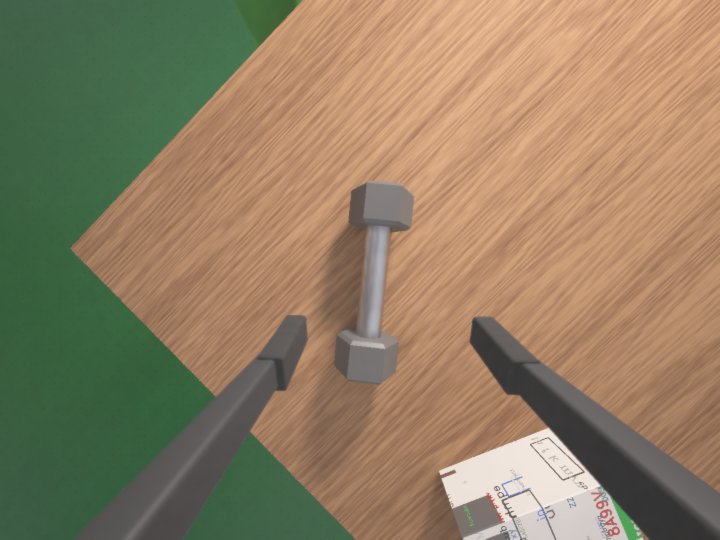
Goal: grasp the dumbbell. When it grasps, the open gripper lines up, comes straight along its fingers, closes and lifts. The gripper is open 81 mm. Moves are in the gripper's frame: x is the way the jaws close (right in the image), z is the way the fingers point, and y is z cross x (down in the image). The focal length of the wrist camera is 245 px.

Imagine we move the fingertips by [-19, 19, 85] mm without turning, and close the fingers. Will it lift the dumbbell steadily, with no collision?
No.

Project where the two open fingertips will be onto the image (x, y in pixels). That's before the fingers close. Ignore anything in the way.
[310, 298] and [405, 299]

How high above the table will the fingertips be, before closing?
44 mm

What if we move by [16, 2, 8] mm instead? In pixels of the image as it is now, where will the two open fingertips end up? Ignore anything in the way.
[340, 323] and [494, 325]

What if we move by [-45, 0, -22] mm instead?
[190, 353] and [382, 356]

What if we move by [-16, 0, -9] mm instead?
[269, 338] and [443, 340]

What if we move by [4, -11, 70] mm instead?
[333, 270] and [441, 270]

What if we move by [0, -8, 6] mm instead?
[309, 308] and [467, 309]

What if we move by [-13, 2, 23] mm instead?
[295, 312] and [432, 313]
